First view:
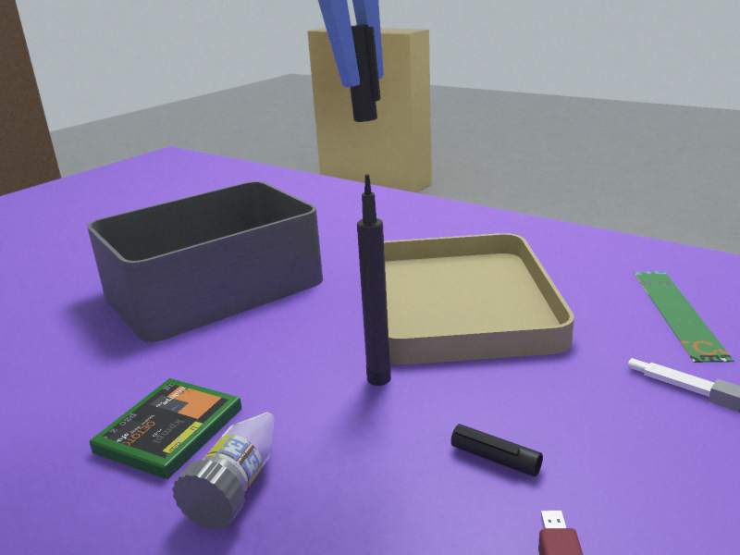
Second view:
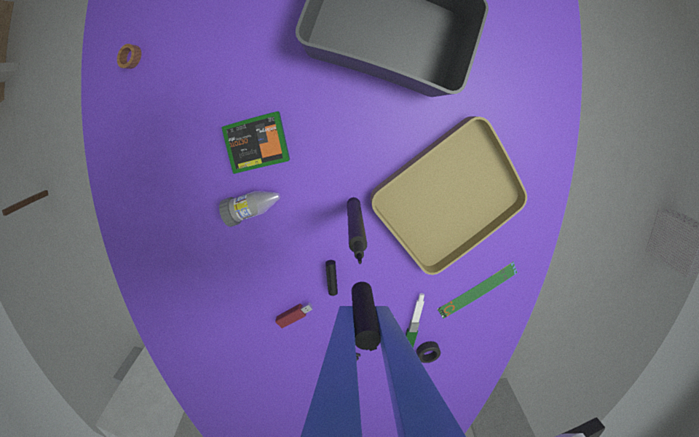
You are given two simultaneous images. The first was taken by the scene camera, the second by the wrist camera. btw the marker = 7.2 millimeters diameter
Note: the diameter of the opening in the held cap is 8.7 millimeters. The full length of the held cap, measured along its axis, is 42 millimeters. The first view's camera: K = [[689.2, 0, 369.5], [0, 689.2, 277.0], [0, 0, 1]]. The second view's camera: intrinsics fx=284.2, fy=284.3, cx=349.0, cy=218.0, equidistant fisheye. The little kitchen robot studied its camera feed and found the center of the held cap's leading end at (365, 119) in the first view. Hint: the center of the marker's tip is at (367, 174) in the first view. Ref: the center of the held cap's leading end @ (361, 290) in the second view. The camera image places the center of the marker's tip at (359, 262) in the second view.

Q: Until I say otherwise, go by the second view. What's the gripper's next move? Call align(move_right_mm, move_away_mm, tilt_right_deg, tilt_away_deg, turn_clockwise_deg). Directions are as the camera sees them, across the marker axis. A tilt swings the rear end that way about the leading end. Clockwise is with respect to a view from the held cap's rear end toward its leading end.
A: align(0.7, -1.5, -1, 4, 0)
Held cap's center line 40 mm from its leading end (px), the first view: (355, 30)
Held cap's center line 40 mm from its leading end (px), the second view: (367, 337)
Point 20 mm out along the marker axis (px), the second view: (361, 280)
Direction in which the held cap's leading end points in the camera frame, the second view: [-0.02, -0.29, 0.96]
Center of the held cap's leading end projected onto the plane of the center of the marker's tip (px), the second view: (359, 264)
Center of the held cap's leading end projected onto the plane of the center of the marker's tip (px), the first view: (368, 175)
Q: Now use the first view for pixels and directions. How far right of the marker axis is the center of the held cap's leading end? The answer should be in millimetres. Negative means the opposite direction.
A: 0.9
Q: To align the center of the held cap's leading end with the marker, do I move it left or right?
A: Left
